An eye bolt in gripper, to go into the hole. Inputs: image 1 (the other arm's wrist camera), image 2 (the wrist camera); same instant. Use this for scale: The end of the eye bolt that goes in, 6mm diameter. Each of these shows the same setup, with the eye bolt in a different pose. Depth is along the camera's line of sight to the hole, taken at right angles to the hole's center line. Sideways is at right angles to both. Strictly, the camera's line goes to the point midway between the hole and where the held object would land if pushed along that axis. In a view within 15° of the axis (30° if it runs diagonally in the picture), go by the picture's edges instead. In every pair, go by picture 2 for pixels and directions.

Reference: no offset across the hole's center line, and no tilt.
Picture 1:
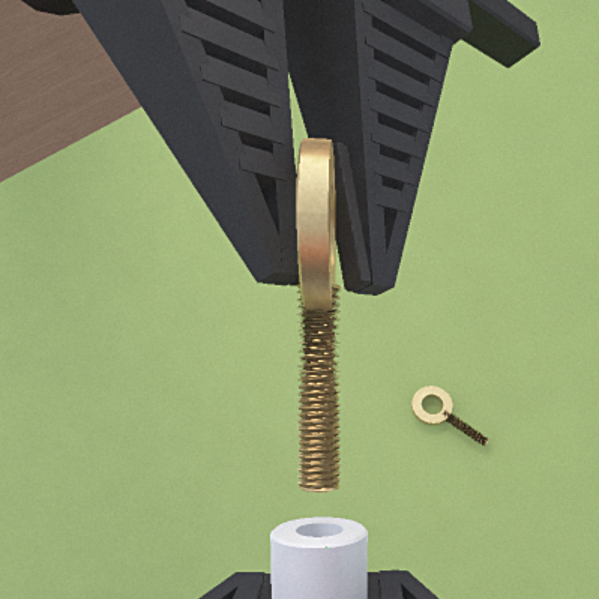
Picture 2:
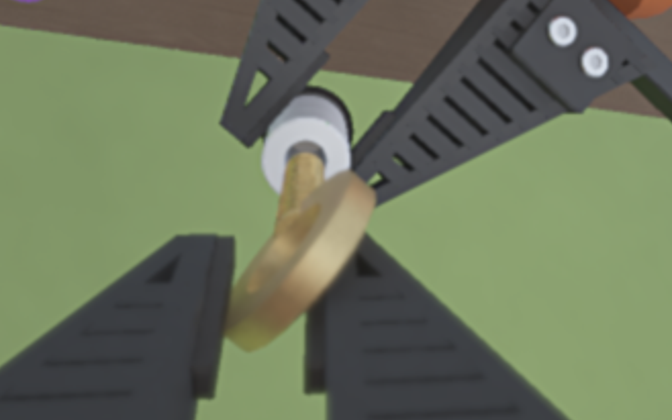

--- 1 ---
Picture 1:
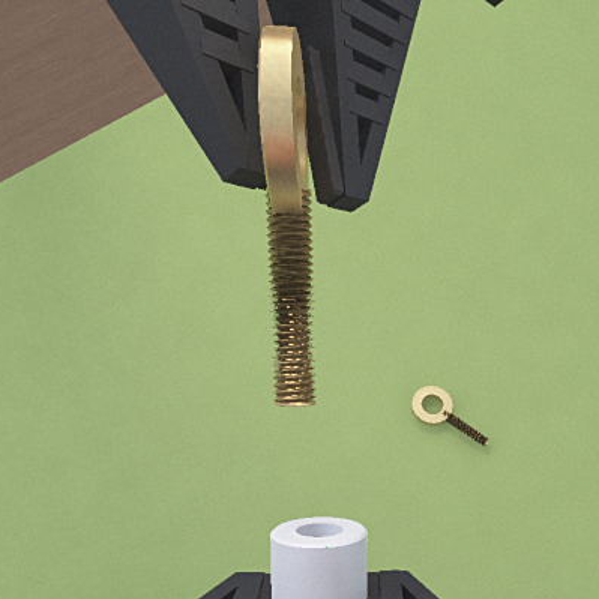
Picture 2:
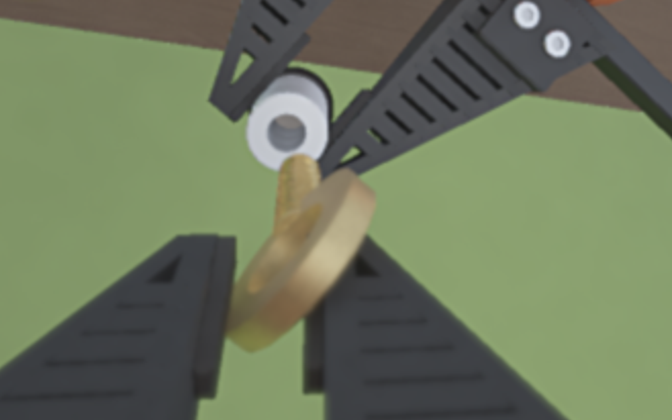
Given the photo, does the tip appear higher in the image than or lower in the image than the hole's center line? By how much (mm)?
1.9 mm lower

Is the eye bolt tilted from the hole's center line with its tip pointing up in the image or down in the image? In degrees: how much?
0°
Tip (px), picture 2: [299, 171]

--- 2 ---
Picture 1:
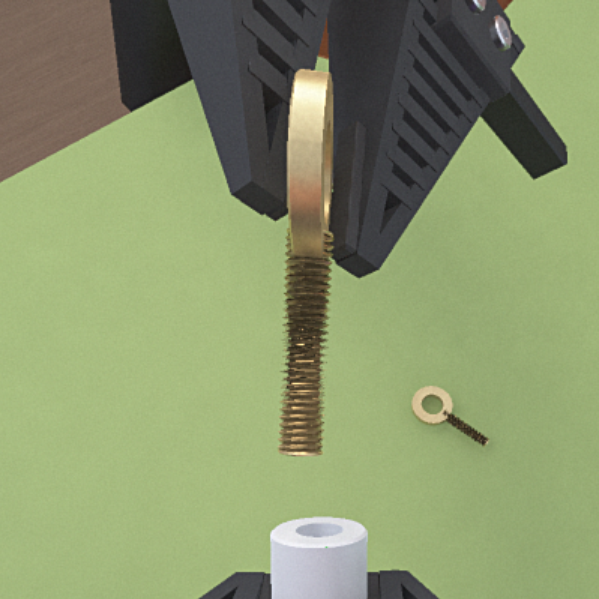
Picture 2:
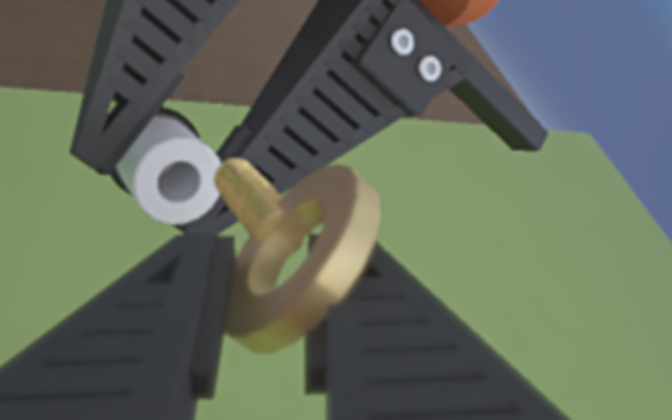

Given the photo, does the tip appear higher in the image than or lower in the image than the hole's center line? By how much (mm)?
2.8 mm higher
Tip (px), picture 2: [233, 177]

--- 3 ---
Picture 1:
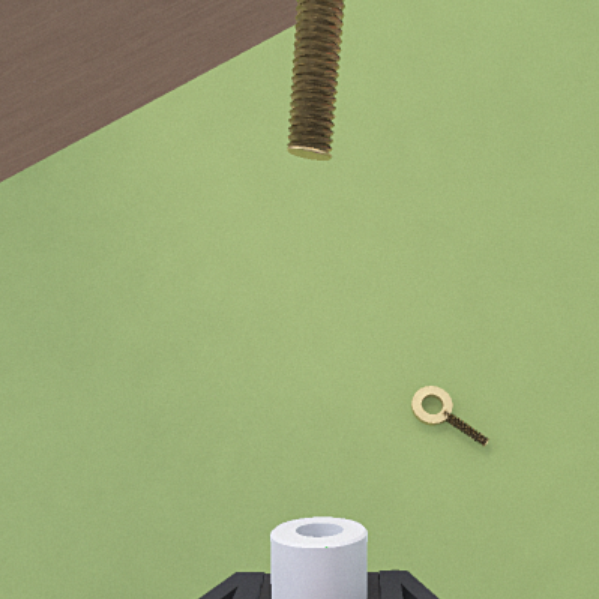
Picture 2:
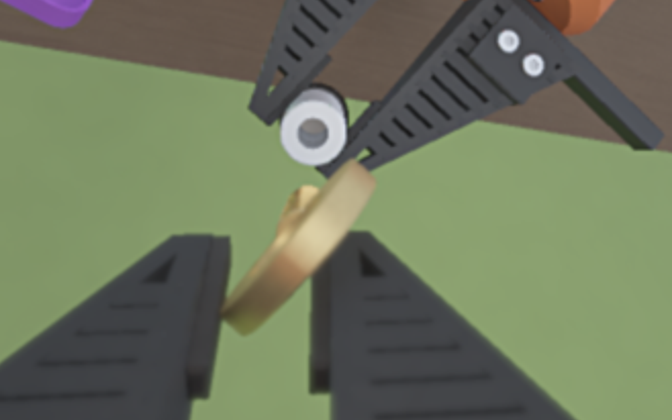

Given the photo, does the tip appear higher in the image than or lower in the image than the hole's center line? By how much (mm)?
2.1 mm lower

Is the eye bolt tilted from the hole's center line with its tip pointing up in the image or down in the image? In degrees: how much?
8° down
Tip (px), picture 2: [307, 205]

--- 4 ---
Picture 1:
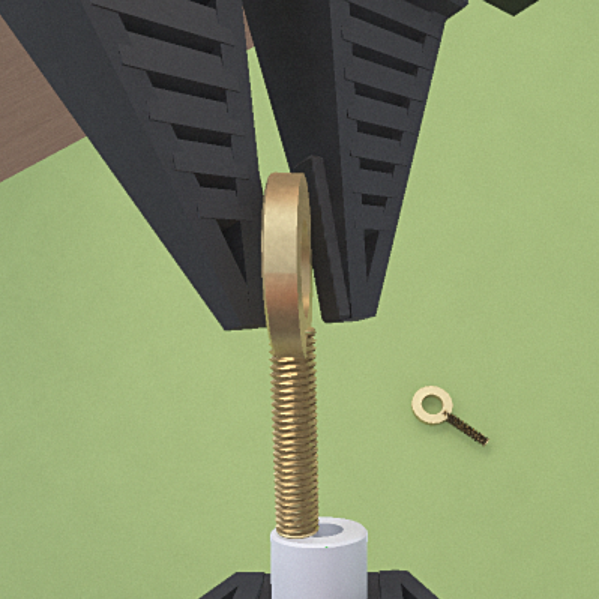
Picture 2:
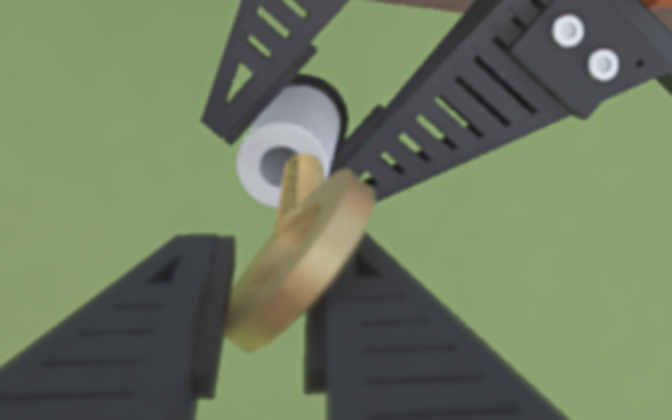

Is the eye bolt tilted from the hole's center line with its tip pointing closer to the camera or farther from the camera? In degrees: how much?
8° farther
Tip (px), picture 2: [304, 171]
